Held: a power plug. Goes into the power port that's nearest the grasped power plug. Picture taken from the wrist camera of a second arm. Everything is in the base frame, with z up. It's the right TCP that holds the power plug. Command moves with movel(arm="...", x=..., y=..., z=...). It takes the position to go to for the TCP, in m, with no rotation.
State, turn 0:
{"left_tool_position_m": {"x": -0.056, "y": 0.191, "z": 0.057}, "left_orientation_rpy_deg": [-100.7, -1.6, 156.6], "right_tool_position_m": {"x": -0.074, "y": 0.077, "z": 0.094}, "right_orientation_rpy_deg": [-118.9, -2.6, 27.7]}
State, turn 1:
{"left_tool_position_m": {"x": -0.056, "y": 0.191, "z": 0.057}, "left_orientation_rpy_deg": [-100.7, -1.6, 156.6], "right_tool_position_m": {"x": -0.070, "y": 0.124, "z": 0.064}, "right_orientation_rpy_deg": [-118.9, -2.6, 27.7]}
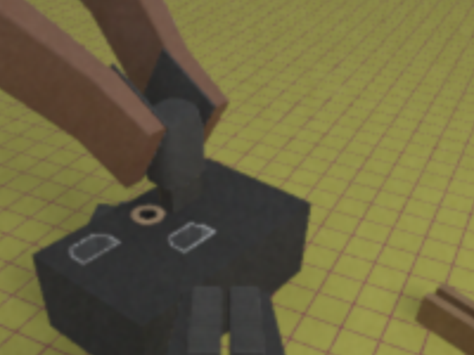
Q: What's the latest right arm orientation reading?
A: [-118.9, -2.6, 27.7]
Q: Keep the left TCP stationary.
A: movel(arm="left", x=-0.056, y=0.191, z=0.057)
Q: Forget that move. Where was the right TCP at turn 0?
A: {"x": -0.074, "y": 0.077, "z": 0.094}
